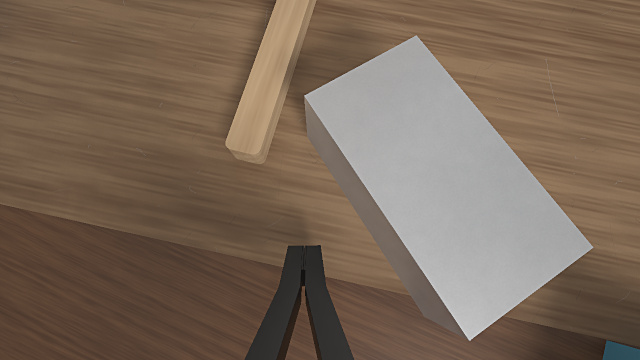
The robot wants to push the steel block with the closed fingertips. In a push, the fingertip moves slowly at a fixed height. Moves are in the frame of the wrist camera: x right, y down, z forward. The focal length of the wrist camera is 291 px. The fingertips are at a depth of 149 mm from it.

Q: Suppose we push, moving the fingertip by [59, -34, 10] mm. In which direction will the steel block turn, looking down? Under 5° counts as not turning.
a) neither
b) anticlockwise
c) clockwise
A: a

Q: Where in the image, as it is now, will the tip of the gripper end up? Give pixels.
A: [413, 186]

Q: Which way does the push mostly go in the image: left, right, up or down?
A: right

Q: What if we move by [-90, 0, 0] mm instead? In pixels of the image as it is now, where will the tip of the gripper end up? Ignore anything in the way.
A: [129, 253]

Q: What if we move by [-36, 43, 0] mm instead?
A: [234, 337]

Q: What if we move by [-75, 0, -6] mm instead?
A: [151, 257]
